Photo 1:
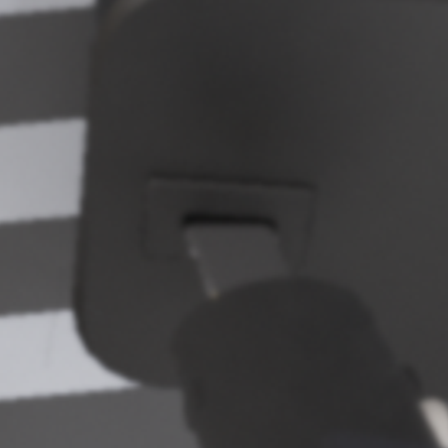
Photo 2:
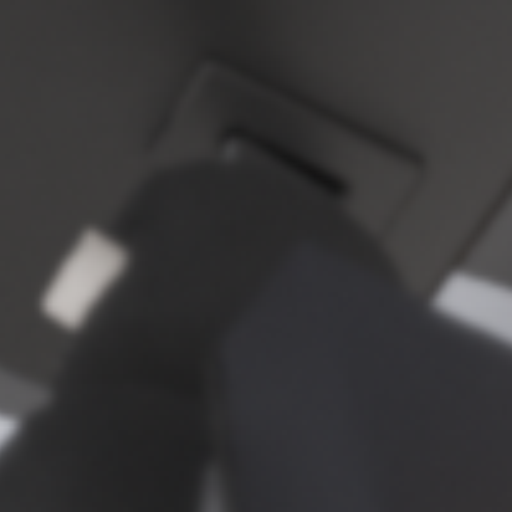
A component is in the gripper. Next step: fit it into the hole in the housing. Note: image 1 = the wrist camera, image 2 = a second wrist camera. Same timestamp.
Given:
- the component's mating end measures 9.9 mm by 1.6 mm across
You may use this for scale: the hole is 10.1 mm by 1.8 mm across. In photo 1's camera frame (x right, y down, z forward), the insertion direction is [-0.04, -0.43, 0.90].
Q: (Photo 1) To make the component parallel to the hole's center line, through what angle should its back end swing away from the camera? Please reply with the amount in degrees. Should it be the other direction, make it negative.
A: -7
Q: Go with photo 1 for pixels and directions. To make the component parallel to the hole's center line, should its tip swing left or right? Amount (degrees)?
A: Right, 10 degrees
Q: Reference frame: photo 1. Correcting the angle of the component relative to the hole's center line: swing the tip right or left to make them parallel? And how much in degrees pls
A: Right, 10 degrees
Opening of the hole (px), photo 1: [228, 225]
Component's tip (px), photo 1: [228, 230]
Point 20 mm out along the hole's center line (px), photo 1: [243, 336]
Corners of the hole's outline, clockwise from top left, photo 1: [185, 216], [273, 221], [271, 235], [183, 229]
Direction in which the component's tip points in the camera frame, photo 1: [-0.22, -0.50, 0.84]
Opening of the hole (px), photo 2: [284, 168]
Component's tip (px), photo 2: [286, 177]
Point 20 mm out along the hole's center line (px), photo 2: [300, 340]
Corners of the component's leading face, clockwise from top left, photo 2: [239, 134], [345, 205], [333, 220], [228, 150]
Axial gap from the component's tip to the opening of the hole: 1.1 mm
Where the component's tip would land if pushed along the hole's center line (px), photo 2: [285, 169]
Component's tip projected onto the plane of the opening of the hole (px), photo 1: [227, 225]
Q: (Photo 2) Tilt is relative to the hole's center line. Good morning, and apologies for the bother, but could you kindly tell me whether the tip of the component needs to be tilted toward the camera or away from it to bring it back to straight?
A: Toward
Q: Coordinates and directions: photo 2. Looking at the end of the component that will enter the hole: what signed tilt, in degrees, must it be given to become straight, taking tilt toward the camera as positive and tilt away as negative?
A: 10°
